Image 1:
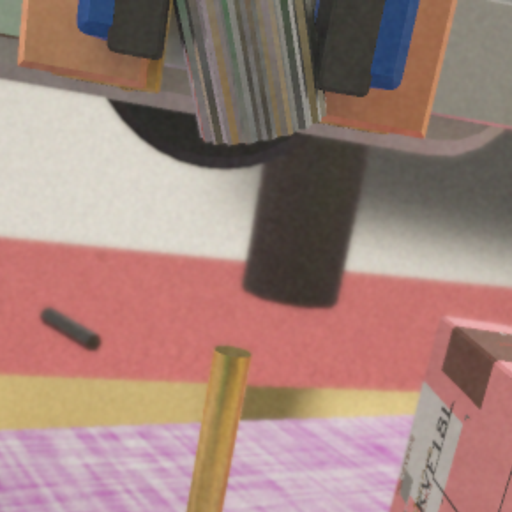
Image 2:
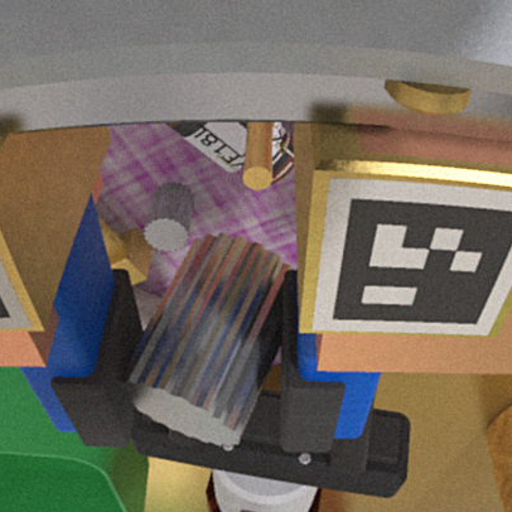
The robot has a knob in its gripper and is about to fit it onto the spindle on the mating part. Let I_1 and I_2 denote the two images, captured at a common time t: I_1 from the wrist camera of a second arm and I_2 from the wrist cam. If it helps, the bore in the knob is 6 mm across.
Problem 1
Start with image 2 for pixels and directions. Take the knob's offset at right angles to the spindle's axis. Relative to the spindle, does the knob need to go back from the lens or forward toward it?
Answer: Back from the lens, 5.8 mm.
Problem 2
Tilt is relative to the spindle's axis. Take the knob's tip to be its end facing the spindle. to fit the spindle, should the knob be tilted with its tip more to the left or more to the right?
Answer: left
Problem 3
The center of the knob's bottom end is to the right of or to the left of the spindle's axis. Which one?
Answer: left
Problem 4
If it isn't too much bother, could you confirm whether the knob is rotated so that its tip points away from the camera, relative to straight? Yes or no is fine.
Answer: No
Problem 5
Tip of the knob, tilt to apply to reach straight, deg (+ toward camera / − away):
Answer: -12°
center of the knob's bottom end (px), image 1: (263, 123)
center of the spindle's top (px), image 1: (233, 351)
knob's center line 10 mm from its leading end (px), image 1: (250, 48)
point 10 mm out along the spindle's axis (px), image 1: (245, 284)
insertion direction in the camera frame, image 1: [-0.17, 0.92, 0.36]
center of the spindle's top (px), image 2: (257, 178)
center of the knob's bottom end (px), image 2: (245, 273)
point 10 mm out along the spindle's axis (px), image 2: (255, 210)
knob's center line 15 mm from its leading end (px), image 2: (203, 359)
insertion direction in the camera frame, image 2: [0.00, -0.83, 0.56]
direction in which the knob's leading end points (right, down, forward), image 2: [0.36, -0.85, 0.37]
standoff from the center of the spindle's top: 31.5 mm
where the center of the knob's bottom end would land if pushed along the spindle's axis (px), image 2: (252, 153)
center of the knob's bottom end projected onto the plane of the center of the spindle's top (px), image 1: (225, 339)
